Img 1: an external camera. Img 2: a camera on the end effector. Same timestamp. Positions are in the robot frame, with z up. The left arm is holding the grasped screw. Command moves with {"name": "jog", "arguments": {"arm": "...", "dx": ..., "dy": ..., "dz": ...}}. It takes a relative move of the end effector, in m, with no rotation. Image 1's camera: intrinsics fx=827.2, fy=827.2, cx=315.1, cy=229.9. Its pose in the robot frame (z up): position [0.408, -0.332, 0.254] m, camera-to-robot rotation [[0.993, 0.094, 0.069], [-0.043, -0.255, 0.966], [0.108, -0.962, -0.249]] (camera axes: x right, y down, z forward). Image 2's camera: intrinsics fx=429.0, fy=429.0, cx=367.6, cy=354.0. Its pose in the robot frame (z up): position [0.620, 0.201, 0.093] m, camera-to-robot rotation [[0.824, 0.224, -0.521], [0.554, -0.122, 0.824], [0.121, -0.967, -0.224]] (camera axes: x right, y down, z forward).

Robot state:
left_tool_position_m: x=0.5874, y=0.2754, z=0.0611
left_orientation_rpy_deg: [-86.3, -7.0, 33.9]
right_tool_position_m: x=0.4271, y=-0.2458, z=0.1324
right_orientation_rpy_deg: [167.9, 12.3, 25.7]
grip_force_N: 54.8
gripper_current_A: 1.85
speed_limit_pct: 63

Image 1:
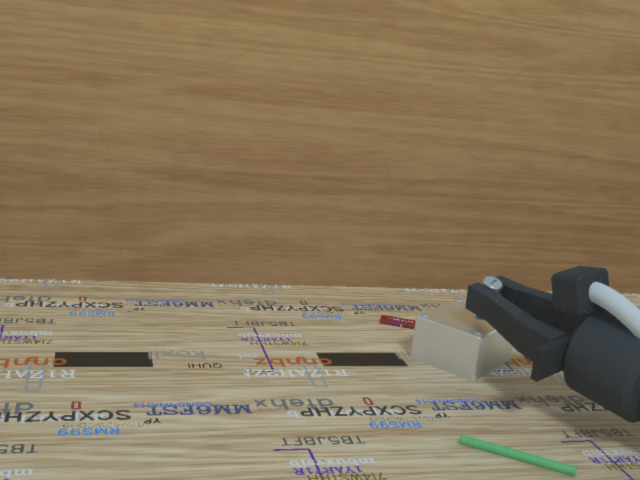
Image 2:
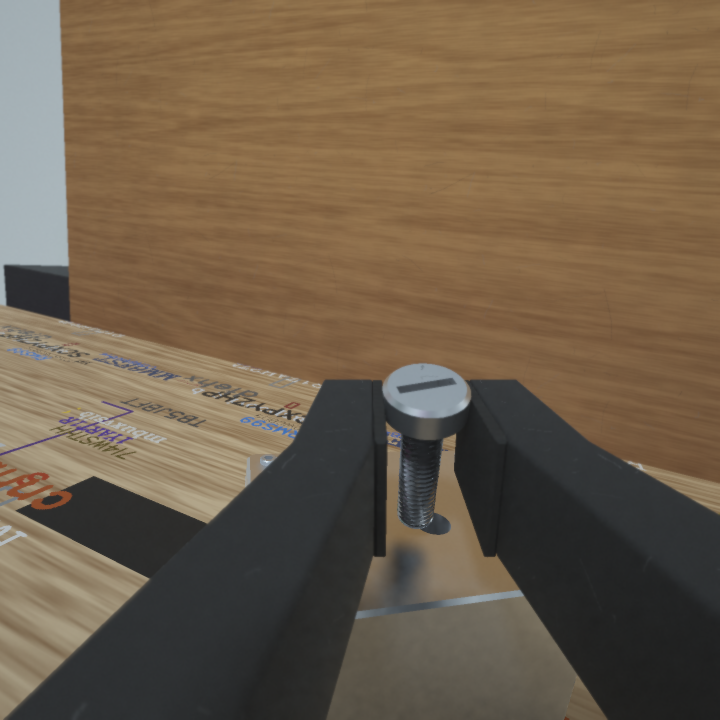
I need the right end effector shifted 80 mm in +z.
{"name": "jog", "arguments": {"arm": "right", "dx": 0.0000, "dy": 0.0000, "dz": 0.0800}}
